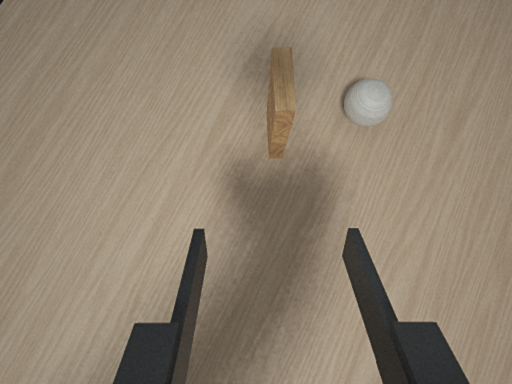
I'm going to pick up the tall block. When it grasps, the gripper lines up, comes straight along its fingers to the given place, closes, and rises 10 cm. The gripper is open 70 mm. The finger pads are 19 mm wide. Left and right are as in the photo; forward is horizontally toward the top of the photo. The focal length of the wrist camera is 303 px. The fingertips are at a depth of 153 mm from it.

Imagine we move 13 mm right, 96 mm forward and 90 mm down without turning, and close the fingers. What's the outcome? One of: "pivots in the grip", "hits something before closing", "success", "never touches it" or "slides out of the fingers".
slides out of the fingers
